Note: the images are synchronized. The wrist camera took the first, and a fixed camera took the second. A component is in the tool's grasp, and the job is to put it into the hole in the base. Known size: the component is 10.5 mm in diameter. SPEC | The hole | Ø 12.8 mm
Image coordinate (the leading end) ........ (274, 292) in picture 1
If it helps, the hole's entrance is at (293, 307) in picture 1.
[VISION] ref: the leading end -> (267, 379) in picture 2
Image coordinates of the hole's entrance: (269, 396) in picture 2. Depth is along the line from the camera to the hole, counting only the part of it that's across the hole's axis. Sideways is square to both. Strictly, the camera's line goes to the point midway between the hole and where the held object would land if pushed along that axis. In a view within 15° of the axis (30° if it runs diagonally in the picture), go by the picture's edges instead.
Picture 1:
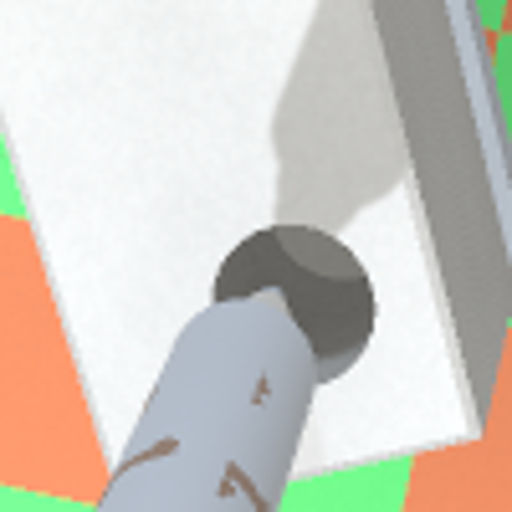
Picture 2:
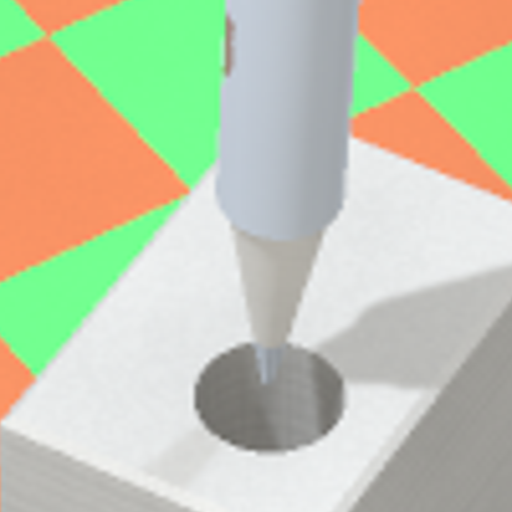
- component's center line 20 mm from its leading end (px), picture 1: (246, 363)
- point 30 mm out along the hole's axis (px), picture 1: (239, 421)
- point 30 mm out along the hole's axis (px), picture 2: (278, 139)
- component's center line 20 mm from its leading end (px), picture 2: (278, 213)
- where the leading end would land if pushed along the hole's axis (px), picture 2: (267, 380)
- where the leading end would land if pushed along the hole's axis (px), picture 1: (275, 291)
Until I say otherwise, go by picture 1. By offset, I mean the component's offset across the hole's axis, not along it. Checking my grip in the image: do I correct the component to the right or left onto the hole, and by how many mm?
Right, 1.8 mm
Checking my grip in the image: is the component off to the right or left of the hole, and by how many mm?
Left, 1.8 mm
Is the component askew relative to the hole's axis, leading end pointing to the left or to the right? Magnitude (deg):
1° left
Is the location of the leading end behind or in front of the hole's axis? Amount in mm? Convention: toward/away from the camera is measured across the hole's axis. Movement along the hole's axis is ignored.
0.4 mm in front
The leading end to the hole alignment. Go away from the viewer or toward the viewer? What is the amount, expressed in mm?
0.4 mm away
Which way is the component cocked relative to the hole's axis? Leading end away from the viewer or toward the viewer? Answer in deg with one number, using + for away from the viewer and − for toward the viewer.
1
